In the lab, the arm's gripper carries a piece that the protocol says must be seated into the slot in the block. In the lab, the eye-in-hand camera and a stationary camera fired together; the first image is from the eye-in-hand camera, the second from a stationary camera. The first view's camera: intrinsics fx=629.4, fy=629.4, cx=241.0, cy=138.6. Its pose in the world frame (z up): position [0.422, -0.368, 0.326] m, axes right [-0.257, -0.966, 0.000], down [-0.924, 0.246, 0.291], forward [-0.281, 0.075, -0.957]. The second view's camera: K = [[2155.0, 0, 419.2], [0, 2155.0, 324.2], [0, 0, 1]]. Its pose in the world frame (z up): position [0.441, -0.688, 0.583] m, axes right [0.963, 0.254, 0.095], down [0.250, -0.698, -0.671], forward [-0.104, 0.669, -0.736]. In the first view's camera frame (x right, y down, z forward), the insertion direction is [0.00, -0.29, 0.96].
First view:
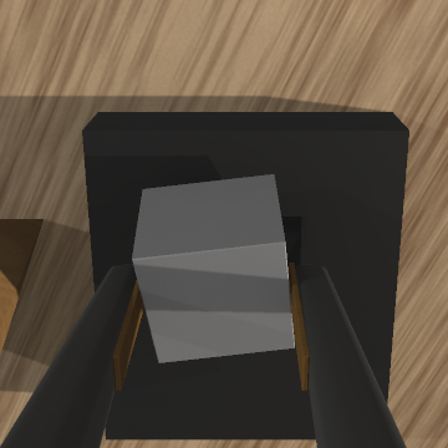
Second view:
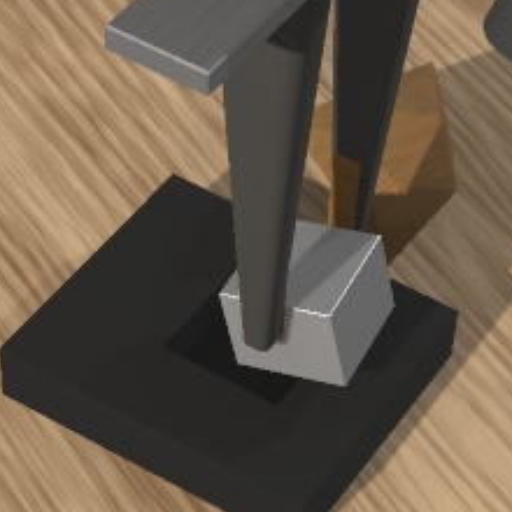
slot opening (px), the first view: x=238, y=278
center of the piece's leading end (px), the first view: x=216, y=232
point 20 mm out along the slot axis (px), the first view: x=237, y=325
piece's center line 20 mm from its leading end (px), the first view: x=217, y=295
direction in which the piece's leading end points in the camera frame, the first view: [-0.05, -0.51, 0.86]
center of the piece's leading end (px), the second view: x=316, y=335
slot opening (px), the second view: x=255, y=334
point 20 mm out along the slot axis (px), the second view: x=259, y=278
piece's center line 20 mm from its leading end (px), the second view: x=302, y=274
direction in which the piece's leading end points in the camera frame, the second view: [0.13, 0.72, 0.68]
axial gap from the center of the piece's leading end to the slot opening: 4.2 mm
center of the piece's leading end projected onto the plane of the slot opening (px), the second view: x=315, y=346
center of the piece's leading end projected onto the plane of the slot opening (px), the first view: x=217, y=224

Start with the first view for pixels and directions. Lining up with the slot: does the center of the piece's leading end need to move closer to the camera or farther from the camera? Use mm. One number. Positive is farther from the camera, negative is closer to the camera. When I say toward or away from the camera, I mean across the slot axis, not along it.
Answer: 13.9

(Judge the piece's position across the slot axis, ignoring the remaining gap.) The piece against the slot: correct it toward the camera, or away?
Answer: away

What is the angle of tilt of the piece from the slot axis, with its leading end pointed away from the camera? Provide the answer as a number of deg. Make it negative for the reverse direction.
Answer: -13

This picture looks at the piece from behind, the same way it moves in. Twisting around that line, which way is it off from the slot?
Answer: Counterclockwise.

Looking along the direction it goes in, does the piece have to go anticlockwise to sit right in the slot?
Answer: No

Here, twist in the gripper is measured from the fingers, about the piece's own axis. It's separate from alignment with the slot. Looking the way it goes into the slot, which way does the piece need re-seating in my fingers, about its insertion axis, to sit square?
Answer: Clockwise

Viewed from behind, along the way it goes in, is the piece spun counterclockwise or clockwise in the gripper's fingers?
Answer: counterclockwise

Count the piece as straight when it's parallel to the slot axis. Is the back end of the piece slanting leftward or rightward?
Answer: It slants rightward.

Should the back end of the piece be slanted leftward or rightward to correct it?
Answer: It should be slanted leftward.

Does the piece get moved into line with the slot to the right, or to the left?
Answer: right
